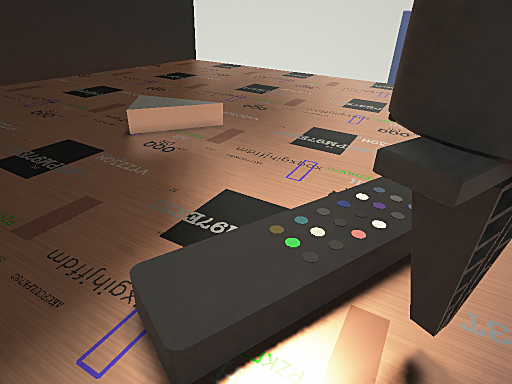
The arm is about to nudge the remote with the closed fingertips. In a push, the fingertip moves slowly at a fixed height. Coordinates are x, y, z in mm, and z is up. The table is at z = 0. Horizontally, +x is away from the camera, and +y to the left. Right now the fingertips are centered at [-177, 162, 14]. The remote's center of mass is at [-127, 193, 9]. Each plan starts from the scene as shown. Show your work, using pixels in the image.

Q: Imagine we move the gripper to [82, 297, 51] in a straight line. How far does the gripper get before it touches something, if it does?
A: Path of the gripper's tip: [429, 321] to [186, 78]
Height above the table: 14 mm to 51 mm
After 31 mm, a finger hits the remote at [356, 258].
Answer: About 31 mm

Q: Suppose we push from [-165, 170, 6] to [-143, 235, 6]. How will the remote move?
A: Center of mass: [320, 244]
Path: [391, 309] to [236, 268]
Looking along the push, its line passes 29 mm left of the center of mass.
Pushing on the left turns it clockwise.
Answer: It slides, and turns clockwise by about 25° (seen from above).

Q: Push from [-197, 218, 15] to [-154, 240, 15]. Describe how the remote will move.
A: Center of mass: [320, 244]
Path: [280, 366] to [224, 270]
Looking along the push, its line passes 54 mm left of the center of mass.
Pushing on the left turns it clockwise.
Answer: It slides, and turns clockwise by about 15° (seen from above).

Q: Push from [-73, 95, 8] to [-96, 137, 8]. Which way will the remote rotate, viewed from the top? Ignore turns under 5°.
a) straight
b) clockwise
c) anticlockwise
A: Center of mass: [320, 244]
Path: [452, 200] to [403, 216]
Looking along the push, its line passes 2 mm right of the center of mass.
That leaves almost no lever to turn it.
Answer: a

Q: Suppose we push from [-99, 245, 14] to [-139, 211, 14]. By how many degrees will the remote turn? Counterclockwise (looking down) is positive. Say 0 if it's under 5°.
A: Center of mass: [320, 244]
Path: [223, 204] to [288, 250]
Looking along the push, its line passes 21 mm right of the center of mass.
Pushing on the right turns it counterclockwise.
Answer: 15
